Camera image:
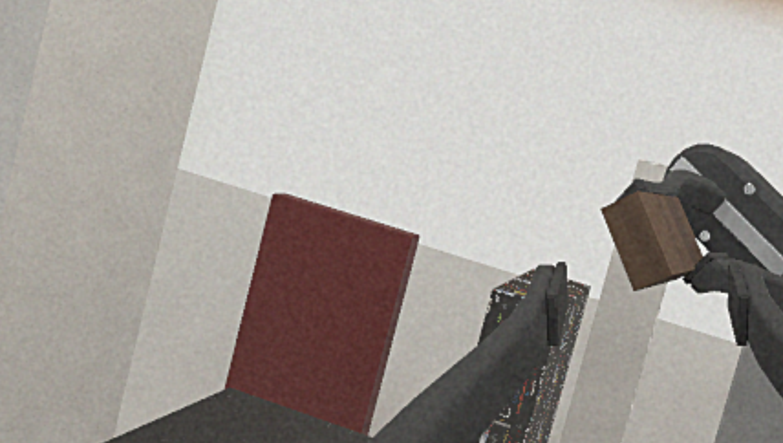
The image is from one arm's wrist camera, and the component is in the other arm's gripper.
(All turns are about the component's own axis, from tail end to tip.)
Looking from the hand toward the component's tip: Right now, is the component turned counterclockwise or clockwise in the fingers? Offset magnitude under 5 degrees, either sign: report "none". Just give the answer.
Counterclockwise
